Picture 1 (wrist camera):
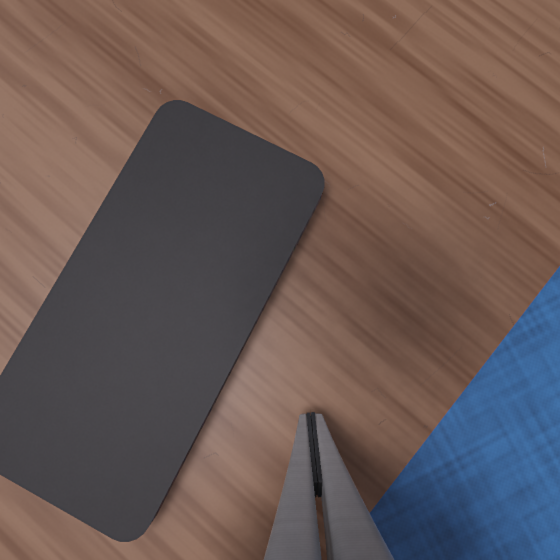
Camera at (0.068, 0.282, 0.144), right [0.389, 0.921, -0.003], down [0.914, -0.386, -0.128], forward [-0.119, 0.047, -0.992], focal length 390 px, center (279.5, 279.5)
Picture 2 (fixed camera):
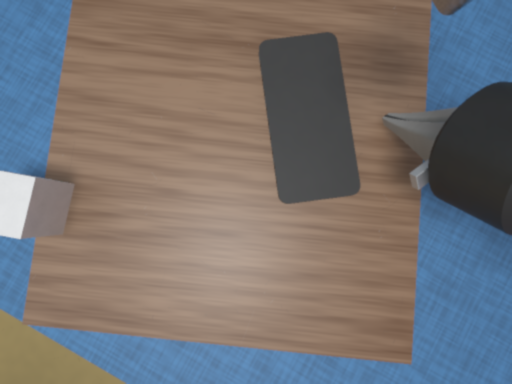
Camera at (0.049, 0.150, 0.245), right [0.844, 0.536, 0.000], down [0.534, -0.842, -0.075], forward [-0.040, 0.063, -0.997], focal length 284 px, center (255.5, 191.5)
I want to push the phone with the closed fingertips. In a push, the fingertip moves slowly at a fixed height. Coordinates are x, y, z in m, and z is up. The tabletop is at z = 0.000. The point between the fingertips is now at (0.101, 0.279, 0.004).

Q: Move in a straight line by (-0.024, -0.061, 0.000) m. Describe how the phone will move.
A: It slides, and turns clockwise by about 20° (seen from above).
